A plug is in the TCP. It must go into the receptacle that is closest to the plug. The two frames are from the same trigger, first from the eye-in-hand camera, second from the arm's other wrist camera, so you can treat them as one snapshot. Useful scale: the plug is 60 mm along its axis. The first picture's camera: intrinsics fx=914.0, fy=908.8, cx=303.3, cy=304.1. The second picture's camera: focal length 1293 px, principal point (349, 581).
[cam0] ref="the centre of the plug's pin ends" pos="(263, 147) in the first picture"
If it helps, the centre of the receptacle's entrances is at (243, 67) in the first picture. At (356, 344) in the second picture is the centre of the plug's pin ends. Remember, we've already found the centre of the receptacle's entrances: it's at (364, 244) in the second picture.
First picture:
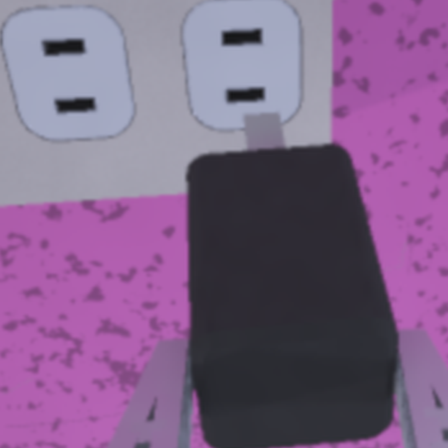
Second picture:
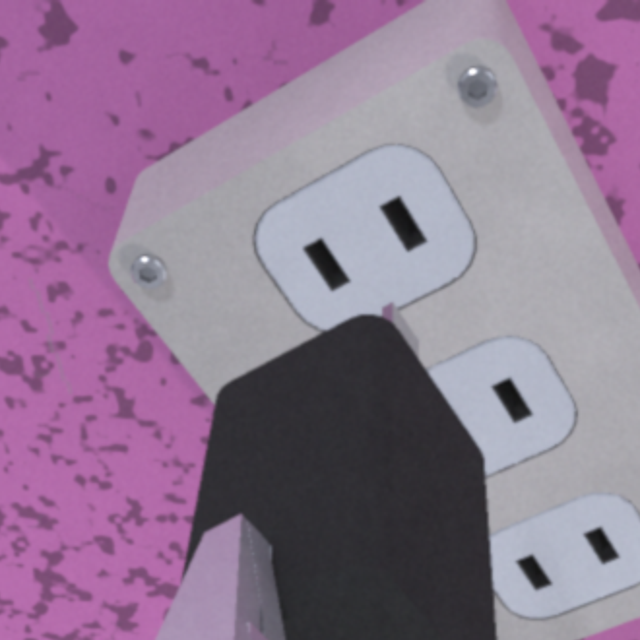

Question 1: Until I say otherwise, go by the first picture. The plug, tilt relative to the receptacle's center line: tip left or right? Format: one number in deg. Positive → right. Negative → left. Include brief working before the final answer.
Tip at (263, 147)
50 mm back along its center line: (290, 341)
If it were straight, that would be at (290, 342)
The difference has a component of 0.0 px right
At about 7.27 px/mm, that's 0.0 / 7.27 = 0.0 mm
Its back end leans asin(0.0 / 50) = 0° that way
=> 0
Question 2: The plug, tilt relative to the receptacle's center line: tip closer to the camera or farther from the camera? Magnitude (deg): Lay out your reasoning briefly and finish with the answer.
If it were straight, the plug would be seen about 32° from end-on
It's seen about 32° from end-on
Its back end leans 32 - 32 = 0°
=> 0°
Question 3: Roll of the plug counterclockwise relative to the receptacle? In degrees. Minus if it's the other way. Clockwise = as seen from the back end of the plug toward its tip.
1
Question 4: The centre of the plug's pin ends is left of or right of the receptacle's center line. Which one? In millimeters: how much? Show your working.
Tip at (263, 147), receptacle at (243, 67)
Gap along the axis ≈ 29.1 mm
Pushed straight in, it lands at (252, 69)
Its miss has a component of 8.3 px right
Scale that way ≈ 4.98 px/mm
Offset = 8.3 / 4.98 = 1.7 mm
=> right, 1.7 mm
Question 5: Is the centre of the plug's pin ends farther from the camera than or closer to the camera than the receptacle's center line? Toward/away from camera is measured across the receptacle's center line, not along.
farther
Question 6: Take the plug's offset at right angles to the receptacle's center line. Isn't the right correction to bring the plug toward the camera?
Yes
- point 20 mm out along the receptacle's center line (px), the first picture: (250, 118)
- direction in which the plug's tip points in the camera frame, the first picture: [-0.11, -0.67, 0.74]
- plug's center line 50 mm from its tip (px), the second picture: (341, 626)
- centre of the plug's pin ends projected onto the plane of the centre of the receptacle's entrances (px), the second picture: (362, 233)
